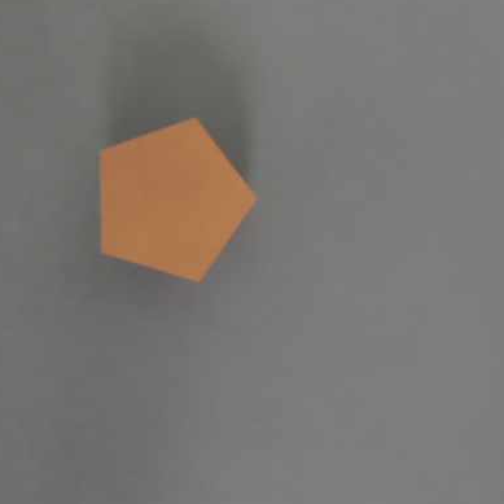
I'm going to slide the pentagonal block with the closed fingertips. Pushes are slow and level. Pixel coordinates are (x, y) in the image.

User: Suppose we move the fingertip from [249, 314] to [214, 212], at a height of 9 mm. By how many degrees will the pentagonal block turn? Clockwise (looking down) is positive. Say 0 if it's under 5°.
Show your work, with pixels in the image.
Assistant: In the image, it goes mostly up.
The center of mass is at [170, 200].
The push's line passes right of the center of mass.
Pushing up, right of the center of mass, turns it counterclockwise.
Answer: -13
